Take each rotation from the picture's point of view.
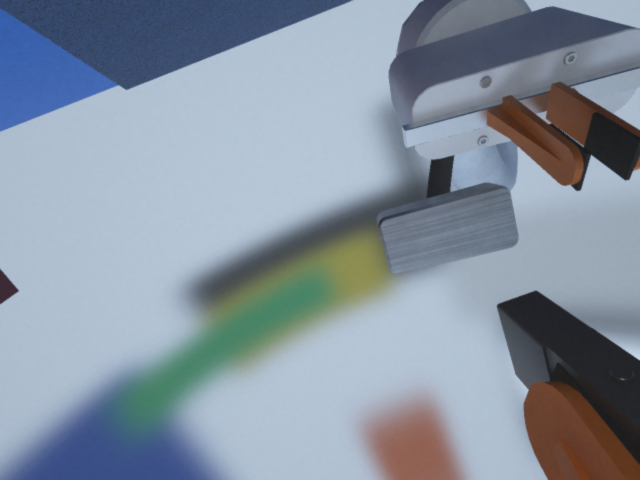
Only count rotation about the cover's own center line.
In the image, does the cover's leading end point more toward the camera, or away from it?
Away

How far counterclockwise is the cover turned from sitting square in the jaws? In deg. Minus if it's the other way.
19
